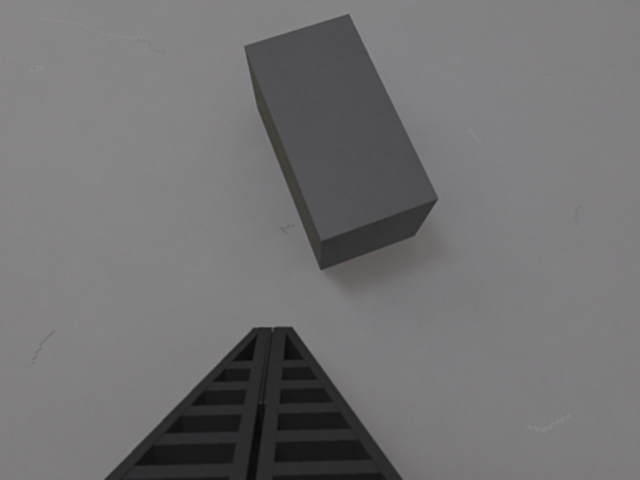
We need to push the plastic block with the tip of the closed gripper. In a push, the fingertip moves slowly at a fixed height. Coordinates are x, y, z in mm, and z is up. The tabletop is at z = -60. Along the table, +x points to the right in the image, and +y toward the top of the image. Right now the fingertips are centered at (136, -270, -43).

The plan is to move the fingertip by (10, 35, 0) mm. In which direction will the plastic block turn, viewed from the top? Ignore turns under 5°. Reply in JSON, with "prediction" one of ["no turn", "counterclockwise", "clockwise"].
{"prediction": "counterclockwise"}
